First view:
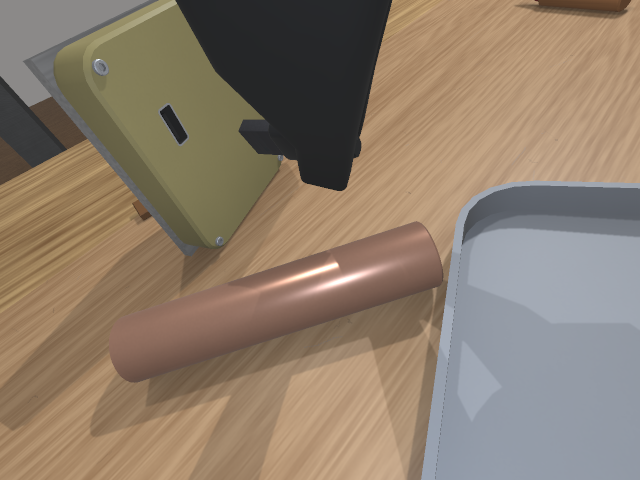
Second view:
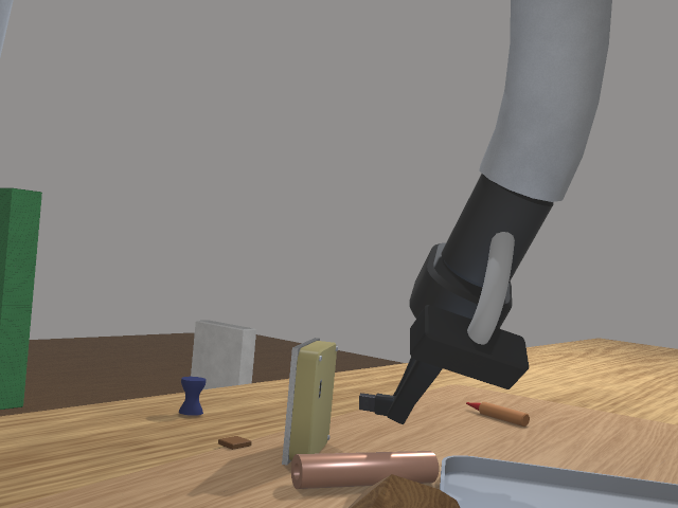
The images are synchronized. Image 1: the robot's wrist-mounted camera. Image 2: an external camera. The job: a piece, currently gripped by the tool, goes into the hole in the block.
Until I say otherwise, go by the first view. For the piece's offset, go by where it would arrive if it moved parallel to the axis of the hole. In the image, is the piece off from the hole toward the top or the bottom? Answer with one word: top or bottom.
bottom
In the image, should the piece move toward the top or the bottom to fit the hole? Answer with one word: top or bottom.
top
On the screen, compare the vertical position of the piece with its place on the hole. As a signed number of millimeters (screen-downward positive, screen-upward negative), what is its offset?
+4 mm
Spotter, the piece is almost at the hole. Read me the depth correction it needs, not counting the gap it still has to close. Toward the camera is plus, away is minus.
+3 mm
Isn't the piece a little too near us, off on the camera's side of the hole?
No
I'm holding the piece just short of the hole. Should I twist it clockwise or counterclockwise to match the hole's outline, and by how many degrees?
Clockwise, 21 degrees.
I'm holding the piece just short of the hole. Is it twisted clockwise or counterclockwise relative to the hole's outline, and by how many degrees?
Counterclockwise, 21 degrees.
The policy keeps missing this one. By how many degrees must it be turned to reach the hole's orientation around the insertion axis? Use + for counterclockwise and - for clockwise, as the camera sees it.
-21°
